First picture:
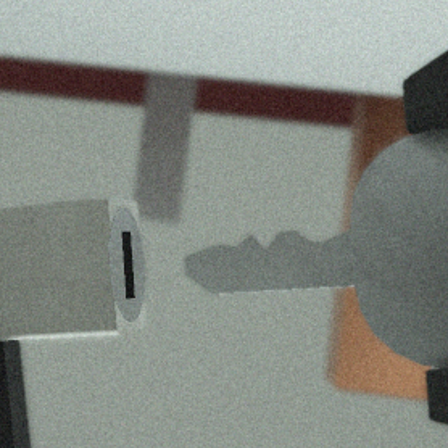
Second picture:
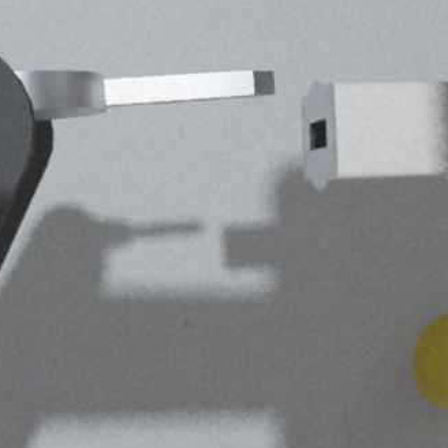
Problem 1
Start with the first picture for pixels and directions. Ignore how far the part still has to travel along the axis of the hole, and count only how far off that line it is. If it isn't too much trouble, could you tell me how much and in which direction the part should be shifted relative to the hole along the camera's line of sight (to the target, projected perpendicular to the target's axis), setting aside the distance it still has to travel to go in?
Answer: 6.2 mm toward the camera
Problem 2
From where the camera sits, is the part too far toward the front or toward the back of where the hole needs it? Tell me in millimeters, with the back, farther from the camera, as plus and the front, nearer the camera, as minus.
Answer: +6.2 mm
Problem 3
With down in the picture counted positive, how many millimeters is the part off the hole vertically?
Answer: 0.6 mm
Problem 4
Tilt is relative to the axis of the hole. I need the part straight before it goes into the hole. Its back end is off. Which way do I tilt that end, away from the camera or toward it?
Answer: Away from the camera.
